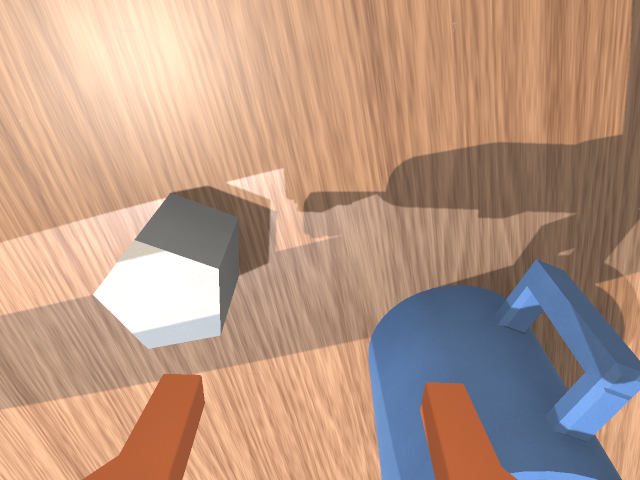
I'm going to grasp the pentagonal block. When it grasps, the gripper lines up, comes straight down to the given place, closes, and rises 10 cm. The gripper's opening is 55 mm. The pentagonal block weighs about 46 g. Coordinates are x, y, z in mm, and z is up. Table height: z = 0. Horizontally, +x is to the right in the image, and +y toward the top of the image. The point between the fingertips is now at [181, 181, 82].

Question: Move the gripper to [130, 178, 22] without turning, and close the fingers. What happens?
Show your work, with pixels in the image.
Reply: Open fingertips: [106, 268] and [255, 273]
Their height above the table: 22 mm
Way in: clear.
The fingers overlap it by 17 mm from their tips.
Width at the pads: 42 mm
Once gripped, the pads press on it head-on.
Weight: about 46 g
Center of mass: [179, 269], 3 mm horizontally from the middle of where it's gripped
The pads can hold that.
Answer: It's held firmly, and lifts cleanly.

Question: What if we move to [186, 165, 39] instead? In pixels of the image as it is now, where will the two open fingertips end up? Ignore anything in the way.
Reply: [253, 327] and [411, 332]

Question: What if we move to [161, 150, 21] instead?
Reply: [199, 328] and [337, 332]
